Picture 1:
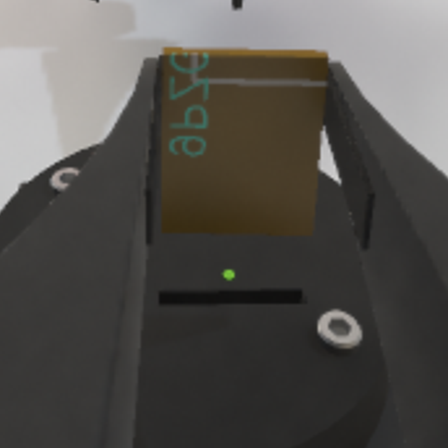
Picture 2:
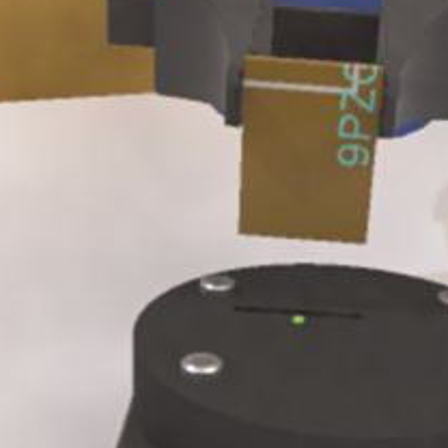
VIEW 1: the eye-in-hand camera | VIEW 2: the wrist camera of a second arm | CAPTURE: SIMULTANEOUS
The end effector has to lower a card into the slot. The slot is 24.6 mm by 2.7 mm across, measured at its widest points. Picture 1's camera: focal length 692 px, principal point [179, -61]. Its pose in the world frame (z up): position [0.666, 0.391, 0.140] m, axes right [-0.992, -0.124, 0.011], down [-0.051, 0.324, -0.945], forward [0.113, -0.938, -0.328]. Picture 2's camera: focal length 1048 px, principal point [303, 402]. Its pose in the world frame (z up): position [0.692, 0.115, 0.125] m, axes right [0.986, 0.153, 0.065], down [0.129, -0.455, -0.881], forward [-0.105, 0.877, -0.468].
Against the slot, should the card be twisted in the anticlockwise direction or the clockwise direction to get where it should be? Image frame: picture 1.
anticlockwise

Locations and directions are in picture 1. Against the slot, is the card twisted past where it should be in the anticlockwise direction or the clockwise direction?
clockwise

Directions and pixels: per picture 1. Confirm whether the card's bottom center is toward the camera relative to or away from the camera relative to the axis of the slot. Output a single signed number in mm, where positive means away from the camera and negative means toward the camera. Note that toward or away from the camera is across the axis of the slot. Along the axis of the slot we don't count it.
-1

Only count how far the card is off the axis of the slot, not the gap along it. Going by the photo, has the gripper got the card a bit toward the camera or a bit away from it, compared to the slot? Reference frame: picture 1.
A bit toward the camera, 1 mm.
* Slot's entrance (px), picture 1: [231, 296]
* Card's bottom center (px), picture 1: [236, 230]
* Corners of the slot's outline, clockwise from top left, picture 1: [158, 291], [302, 289], [305, 302], [158, 304]
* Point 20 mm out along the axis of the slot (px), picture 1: [235, 198]
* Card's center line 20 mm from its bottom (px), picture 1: [241, 123]
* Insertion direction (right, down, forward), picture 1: [-0.01, 0.94, 0.33]
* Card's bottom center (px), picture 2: [302, 238]
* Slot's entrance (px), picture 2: [298, 311]
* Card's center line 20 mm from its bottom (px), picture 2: [309, 131]
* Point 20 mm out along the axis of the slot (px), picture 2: [305, 211]
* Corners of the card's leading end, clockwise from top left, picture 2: [239, 231], [366, 241], [366, 245], [237, 235]
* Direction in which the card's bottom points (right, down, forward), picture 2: [-0.07, 0.88, 0.47]
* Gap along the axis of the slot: 15 mm
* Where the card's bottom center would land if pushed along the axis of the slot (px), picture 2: [297, 309]
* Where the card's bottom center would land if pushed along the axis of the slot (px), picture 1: [233, 300]
